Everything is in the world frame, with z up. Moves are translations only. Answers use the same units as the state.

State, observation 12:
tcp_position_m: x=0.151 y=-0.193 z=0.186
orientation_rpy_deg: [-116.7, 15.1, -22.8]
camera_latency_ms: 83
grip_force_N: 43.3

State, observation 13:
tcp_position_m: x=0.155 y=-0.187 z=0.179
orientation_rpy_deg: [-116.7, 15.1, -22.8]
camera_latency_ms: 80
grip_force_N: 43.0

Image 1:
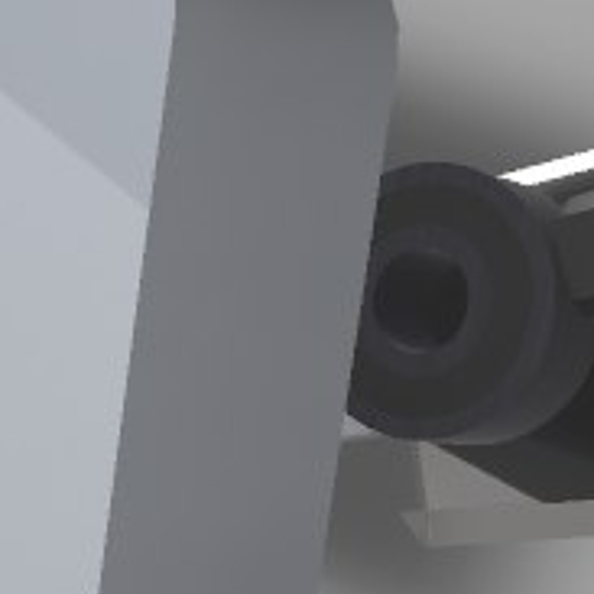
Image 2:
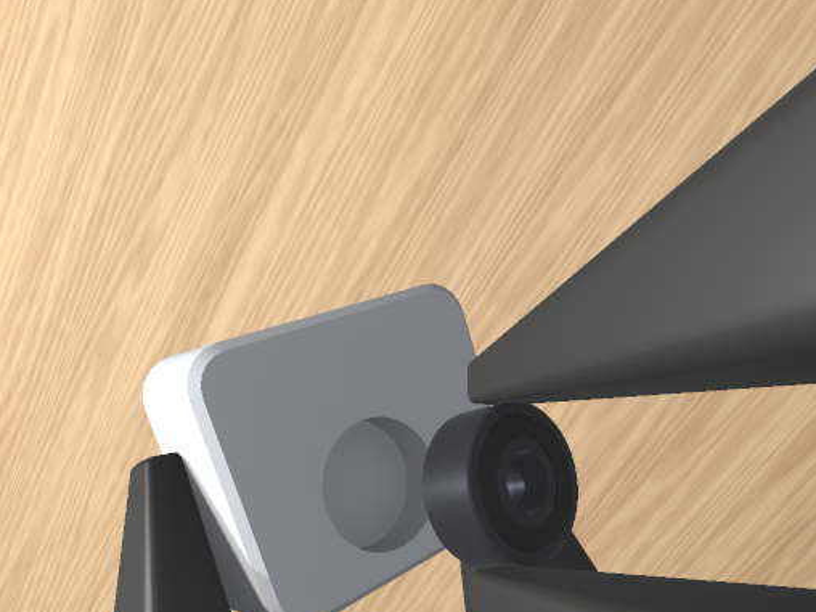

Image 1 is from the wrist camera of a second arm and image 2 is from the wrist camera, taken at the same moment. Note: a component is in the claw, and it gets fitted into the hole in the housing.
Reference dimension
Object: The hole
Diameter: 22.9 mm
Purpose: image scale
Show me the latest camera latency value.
80 ms
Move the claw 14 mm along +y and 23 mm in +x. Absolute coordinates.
x=0.178 y=-0.173 z=0.179
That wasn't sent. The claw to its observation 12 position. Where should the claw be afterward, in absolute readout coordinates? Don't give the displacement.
x=0.151 y=-0.193 z=0.186
